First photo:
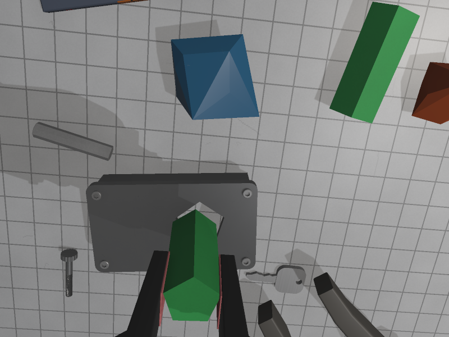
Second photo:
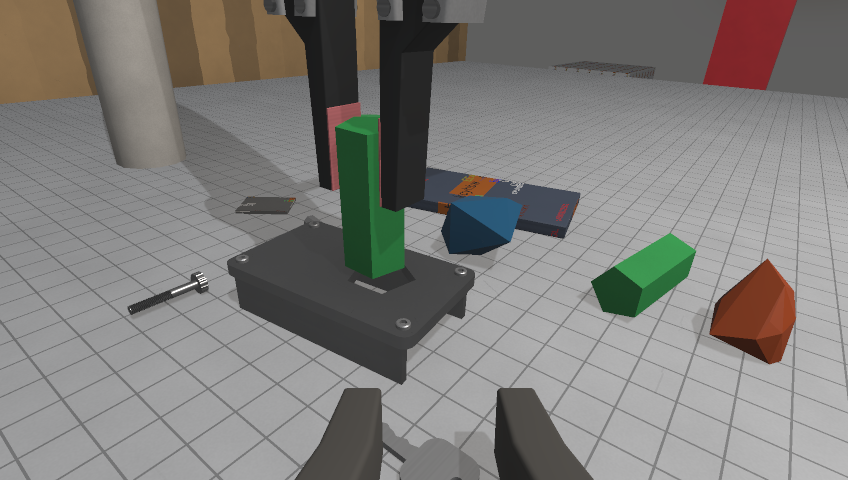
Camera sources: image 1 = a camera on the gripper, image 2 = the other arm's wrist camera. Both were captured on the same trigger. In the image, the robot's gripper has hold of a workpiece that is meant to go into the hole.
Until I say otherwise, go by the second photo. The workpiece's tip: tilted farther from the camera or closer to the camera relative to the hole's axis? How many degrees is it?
3.5° farther
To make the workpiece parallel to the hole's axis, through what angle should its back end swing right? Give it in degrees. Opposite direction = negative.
0.8
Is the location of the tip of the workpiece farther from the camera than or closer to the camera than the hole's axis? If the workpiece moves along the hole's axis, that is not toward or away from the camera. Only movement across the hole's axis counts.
Farther
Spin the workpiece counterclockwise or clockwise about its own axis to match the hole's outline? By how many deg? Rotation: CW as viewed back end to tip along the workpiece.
5.2° counterclockwise
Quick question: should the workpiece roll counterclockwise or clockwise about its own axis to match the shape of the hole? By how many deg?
5.2° counterclockwise
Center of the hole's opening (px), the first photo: [200, 225]
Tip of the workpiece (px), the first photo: [194, 229]
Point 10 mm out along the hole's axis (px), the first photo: [199, 234]
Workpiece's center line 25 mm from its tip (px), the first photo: [193, 257]
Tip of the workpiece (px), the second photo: [375, 261]
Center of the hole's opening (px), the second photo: [381, 274]
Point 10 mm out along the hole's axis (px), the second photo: [381, 252]
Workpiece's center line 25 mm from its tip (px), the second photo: [373, 204]
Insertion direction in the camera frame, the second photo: [-0.03, 0.90, 0.44]
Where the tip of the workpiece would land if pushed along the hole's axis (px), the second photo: [375, 272]
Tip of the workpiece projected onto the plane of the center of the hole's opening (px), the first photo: [194, 224]
